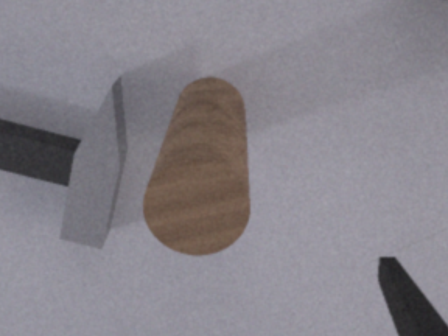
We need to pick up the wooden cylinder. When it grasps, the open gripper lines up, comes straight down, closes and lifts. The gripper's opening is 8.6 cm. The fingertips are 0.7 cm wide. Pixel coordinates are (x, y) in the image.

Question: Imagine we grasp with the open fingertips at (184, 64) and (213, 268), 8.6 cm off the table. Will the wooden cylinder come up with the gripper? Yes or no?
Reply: Yes
